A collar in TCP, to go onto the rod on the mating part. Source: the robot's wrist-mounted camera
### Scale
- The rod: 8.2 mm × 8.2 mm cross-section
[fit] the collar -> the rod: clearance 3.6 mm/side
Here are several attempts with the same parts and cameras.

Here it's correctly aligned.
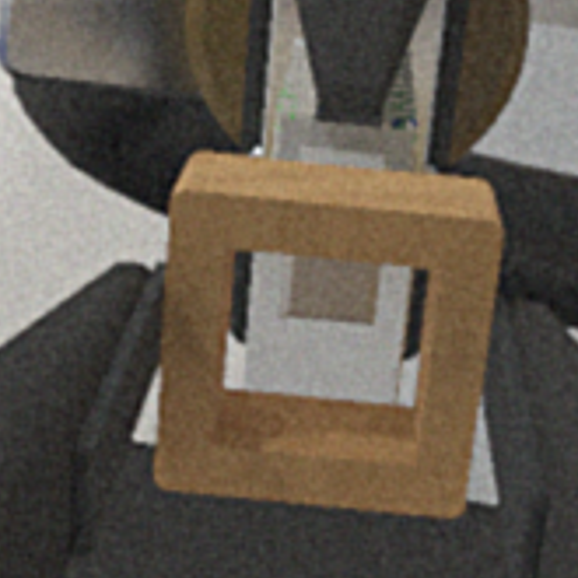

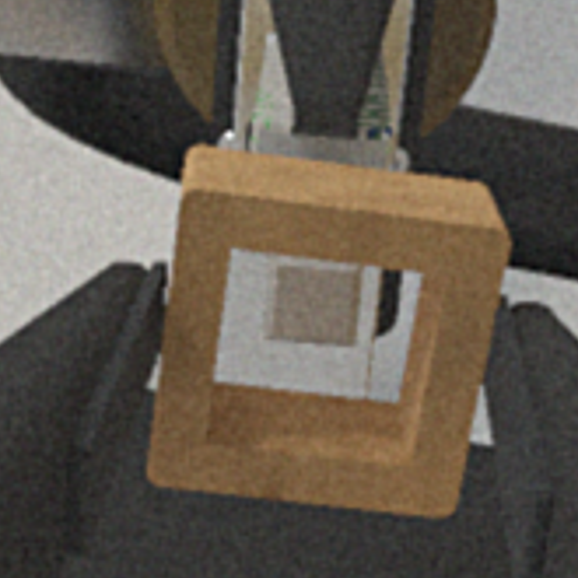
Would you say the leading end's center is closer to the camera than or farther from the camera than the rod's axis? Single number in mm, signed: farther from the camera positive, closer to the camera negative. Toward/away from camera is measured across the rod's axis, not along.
-4
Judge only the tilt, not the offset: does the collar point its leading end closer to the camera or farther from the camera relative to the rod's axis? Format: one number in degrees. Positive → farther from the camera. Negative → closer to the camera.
+1
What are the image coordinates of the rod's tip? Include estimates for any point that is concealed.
(312, 304)
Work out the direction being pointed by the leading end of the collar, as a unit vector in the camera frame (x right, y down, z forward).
[-0.05, -0.39, 0.92]

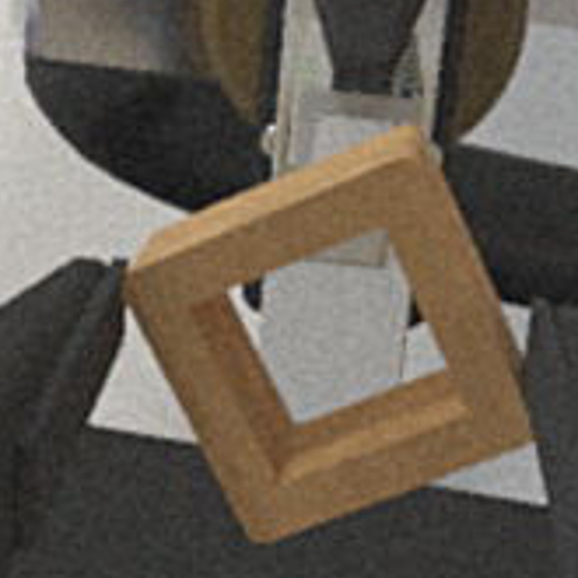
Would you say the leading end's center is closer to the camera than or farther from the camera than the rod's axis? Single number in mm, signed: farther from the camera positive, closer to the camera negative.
0
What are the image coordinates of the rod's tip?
(347, 227)
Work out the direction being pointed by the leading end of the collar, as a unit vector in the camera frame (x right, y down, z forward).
[0.09, -0.35, 0.93]

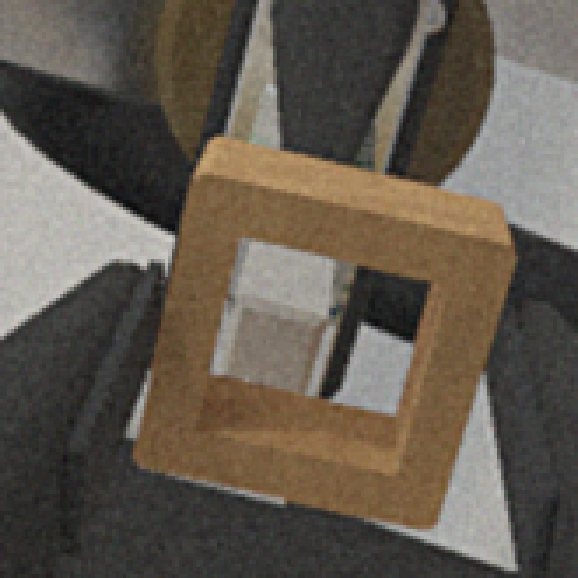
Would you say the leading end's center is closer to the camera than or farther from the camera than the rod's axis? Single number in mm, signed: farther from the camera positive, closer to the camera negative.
-8
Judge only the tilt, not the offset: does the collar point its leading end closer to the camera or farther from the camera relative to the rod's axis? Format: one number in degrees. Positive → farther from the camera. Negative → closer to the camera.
0
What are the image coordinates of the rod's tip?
(270, 350)
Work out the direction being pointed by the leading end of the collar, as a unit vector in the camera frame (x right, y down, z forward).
[0.03, -0.35, 0.94]

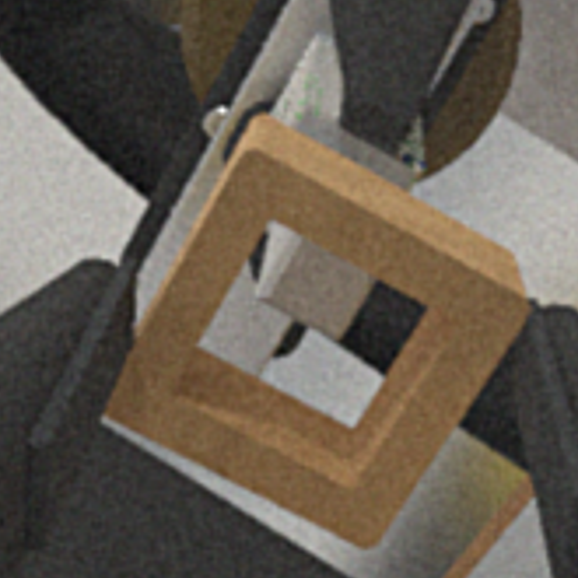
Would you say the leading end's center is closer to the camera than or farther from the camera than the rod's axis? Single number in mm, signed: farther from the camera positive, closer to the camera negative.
-2
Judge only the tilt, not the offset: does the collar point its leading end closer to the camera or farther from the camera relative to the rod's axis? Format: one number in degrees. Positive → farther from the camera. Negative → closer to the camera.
0
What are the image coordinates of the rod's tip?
(319, 285)
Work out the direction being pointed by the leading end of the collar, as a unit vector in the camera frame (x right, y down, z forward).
[0.02, -0.35, 0.94]

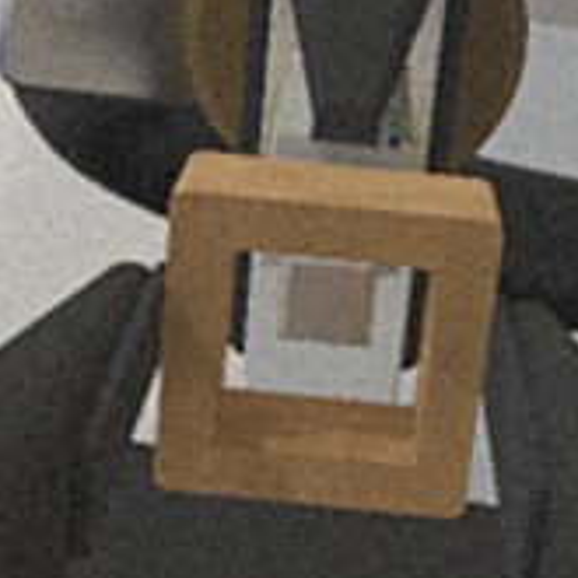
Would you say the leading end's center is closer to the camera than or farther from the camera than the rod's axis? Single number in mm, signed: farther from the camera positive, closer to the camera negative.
-2
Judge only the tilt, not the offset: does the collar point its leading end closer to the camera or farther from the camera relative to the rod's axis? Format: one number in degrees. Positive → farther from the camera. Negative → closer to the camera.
0
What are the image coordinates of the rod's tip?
(325, 301)
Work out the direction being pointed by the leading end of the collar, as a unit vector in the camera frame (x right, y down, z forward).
[0.03, -0.36, 0.93]

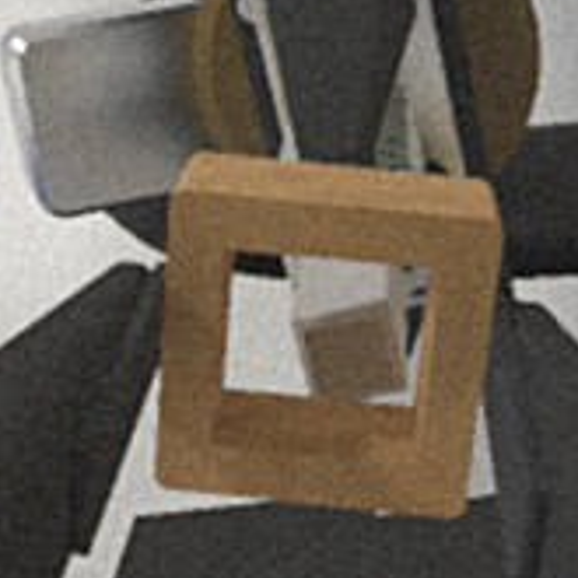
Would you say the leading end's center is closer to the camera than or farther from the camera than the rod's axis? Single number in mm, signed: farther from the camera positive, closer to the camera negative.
-5
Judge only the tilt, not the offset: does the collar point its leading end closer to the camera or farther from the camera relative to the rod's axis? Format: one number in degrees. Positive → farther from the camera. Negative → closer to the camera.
0
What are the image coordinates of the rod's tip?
(349, 360)
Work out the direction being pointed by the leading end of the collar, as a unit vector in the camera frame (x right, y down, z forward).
[0.03, -0.35, 0.94]
